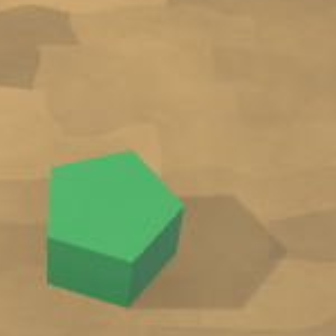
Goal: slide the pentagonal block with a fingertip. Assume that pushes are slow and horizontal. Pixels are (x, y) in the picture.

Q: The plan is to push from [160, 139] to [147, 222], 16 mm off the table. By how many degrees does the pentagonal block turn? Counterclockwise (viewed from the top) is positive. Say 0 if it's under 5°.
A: -28
